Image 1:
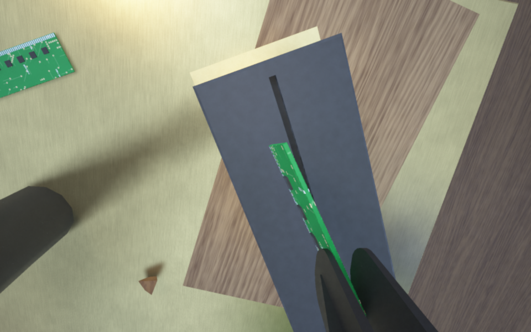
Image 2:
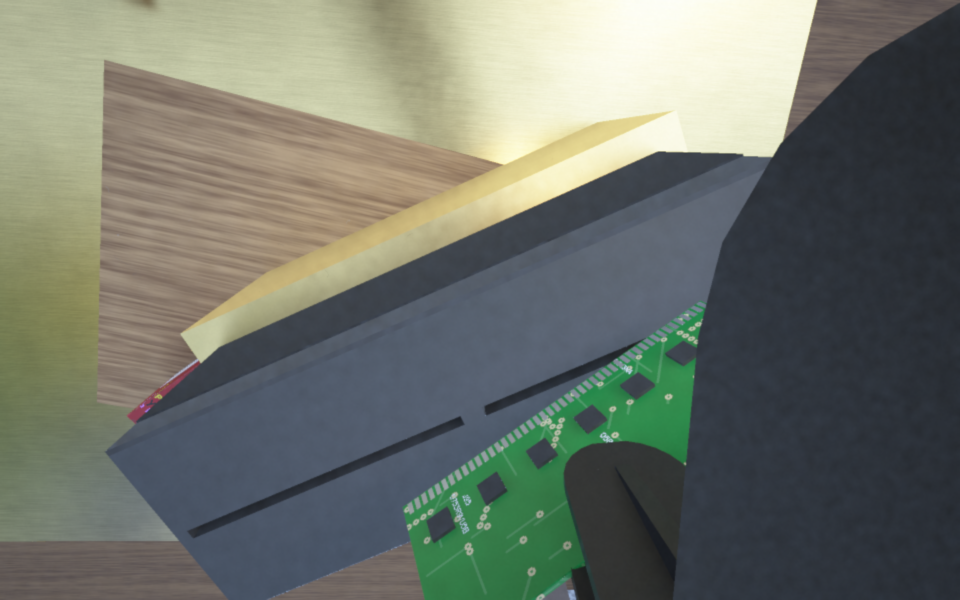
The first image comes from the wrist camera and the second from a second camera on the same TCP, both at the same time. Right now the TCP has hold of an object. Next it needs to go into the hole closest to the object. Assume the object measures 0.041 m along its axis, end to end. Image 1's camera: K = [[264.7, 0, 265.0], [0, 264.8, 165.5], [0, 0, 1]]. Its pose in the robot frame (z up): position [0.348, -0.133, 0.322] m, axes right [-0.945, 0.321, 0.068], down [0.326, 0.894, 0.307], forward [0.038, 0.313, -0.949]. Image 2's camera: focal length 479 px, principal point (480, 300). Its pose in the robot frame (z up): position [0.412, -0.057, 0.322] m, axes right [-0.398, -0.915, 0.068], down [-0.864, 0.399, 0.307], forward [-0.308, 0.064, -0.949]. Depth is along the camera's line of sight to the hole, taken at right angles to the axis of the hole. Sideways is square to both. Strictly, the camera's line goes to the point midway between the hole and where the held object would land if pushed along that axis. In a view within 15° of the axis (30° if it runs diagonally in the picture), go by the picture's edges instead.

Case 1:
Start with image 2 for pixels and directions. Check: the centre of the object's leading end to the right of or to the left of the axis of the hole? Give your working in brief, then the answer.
Leading end at (558, 401), hole at (629, 350)
Gap along the axis ≈ 20.9 mm
Pushed straight in, it lands at (542, 366)
Its miss has a component of 85.6 px to the left
Scale that way ≈ 3.24 px/mm
Offset = 85.6 / 3.24 = 26.4 mm
So: left

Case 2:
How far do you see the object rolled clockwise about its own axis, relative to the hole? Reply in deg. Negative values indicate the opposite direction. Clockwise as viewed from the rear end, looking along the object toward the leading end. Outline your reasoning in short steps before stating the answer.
Across its leading end, its midline runs from (412, 502) to (693, 307)
Matched to the hole, that would run from (404, 492) to (697, 319)
So it's rolled about 5° anticlockwise
So: -5

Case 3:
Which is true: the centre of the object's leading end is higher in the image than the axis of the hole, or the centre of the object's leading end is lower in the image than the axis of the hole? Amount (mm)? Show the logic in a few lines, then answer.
Leading end at (558, 401), hole at (629, 350)
Gap along the axis ≈ 20.9 mm
Pushed straight in, it lands at (542, 366)
Its miss has a component of 13.7 px toward the bottom of the picture
Scale that way ≈ 3.02 px/mm
Offset = 13.7 / 3.02 = 4.5 mm
So: lower, 4.5 mm

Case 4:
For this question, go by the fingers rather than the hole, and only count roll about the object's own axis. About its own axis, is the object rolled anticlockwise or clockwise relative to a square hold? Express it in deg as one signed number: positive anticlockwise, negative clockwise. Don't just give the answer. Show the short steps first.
Across its leading end, its midline runs from (412, 502) to (693, 307)
Square in the fingers, that would run from (385, 440) to (699, 369)
So it's rolled about 26° anticlockwise
So: 26

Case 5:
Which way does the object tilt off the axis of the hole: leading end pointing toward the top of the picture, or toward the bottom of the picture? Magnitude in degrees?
0°

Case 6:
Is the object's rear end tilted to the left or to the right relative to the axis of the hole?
right
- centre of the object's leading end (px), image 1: (312, 234)
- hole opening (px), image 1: (301, 168)
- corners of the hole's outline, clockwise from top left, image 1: (269, 78), (276, 76), (326, 240), (321, 242)
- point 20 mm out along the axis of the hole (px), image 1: (309, 182)
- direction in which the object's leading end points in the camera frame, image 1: [-0.09, -0.07, 0.99]
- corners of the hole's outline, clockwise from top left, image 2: (483, 406), (778, 282), (780, 292), (487, 415)
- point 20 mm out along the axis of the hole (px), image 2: (657, 381)
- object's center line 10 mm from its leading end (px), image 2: (577, 421)
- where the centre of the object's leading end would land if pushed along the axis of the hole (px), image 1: (303, 213)
